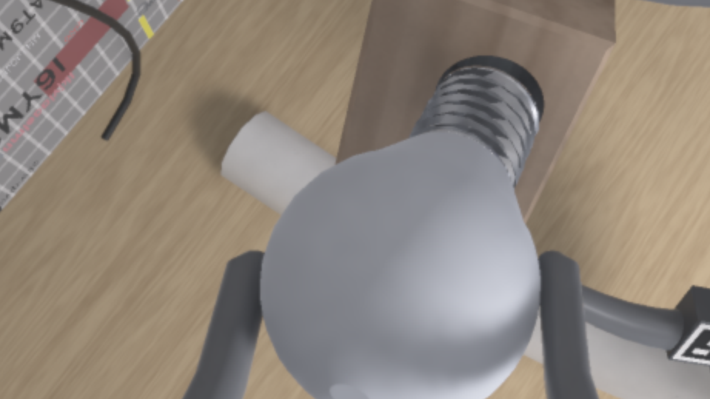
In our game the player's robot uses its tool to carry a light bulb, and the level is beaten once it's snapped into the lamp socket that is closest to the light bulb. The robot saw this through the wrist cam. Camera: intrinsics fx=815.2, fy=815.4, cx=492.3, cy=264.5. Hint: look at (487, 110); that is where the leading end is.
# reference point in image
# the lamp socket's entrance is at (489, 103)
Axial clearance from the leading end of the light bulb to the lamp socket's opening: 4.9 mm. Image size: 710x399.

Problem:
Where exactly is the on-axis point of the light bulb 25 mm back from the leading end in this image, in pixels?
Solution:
(435, 219)
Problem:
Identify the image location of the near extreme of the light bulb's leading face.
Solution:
(494, 69)
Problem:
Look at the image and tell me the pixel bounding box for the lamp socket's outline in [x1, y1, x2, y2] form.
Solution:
[435, 55, 544, 146]
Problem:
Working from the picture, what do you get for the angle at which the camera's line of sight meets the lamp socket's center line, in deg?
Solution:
37
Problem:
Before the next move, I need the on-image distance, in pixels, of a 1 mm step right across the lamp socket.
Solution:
6.3
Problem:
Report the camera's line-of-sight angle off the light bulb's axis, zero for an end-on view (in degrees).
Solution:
39
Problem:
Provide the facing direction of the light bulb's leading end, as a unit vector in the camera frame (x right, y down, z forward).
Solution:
[0.27, -0.70, 0.66]
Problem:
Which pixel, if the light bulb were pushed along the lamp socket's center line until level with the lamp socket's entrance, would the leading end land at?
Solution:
(490, 91)
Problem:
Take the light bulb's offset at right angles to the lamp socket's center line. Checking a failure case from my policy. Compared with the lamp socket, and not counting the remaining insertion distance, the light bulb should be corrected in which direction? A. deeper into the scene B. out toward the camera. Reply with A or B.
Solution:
A
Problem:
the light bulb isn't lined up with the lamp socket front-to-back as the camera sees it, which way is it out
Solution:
forward, toward the camera
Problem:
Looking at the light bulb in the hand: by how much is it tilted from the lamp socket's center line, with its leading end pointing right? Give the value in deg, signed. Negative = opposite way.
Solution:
10
